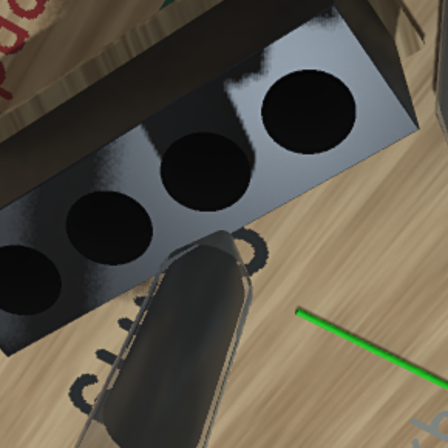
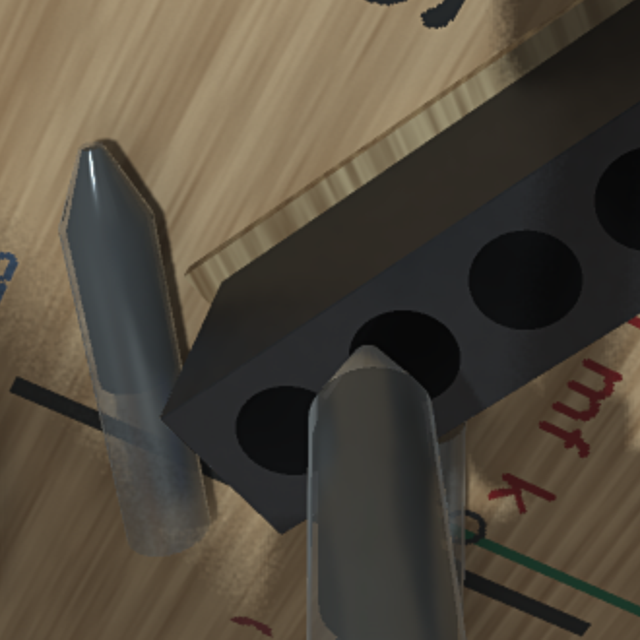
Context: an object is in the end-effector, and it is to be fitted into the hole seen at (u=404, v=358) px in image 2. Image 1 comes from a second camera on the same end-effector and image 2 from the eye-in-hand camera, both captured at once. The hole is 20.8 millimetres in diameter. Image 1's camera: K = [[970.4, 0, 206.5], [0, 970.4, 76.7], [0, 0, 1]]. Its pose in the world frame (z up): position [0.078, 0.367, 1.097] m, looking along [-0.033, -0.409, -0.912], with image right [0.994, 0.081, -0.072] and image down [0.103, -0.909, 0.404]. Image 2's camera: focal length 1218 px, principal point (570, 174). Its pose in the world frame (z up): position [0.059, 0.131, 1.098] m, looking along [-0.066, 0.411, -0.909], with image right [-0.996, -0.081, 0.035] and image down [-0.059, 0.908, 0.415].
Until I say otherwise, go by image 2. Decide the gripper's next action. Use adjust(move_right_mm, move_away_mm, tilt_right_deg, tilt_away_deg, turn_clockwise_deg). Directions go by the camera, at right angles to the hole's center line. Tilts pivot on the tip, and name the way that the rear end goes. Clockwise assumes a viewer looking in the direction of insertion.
adjust(6.6, 7.8, -9, 1, 0)
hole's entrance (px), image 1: (205, 172)
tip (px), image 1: (222, 239)
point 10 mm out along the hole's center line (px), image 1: (201, 195)
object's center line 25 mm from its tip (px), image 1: (196, 307)
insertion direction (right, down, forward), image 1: [0.07, -0.40, 0.91]
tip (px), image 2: (367, 356)
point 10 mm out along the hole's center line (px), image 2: (400, 389)
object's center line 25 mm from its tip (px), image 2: (373, 446)
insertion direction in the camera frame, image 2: [-0.04, -0.42, 0.91]
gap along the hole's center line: 13.3 mm
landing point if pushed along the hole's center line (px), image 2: (375, 316)
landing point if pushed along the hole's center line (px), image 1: (226, 207)
